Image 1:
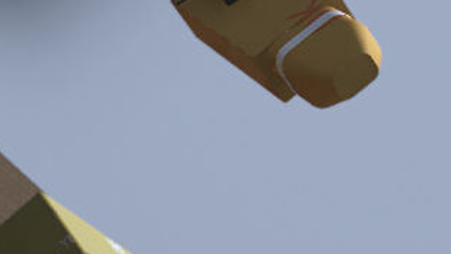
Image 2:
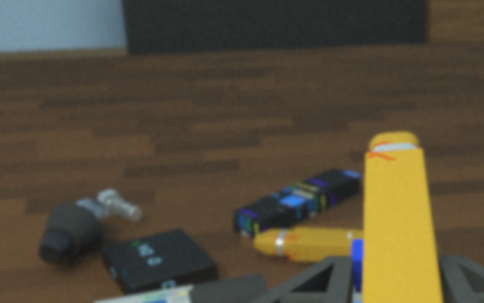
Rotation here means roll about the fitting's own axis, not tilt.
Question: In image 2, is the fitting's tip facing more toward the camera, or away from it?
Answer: away

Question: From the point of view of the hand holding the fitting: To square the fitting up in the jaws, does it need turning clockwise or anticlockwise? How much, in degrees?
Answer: clockwise, 5 degrees

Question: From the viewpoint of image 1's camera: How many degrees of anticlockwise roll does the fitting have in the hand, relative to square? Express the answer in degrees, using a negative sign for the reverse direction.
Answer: -5

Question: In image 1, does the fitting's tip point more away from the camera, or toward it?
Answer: toward
